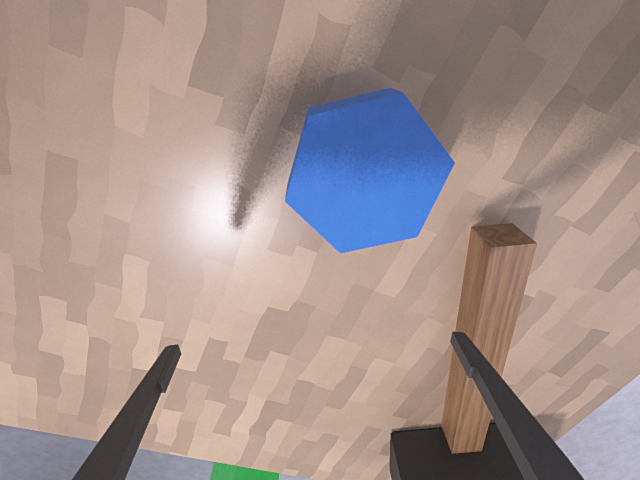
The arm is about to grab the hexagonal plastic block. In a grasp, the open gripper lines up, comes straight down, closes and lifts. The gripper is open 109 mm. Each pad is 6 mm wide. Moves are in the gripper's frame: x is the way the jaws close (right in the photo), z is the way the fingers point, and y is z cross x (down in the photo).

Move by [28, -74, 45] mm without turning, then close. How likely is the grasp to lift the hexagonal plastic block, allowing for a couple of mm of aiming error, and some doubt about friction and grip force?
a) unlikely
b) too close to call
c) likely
b
